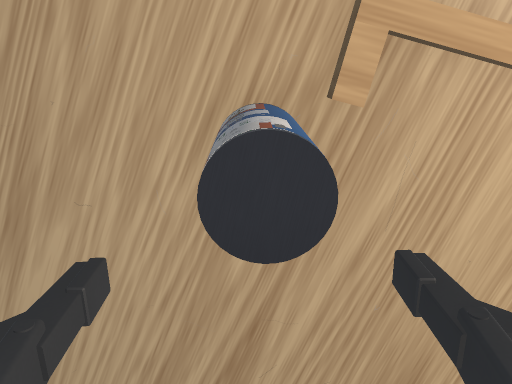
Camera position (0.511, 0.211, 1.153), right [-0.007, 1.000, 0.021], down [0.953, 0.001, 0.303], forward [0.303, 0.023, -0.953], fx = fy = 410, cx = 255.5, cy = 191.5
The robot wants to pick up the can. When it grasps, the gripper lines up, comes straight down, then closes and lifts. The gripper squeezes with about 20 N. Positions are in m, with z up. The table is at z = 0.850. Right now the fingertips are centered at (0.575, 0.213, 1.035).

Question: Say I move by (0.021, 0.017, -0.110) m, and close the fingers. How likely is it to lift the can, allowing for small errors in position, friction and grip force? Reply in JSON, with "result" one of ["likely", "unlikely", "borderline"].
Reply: {"result": "borderline"}
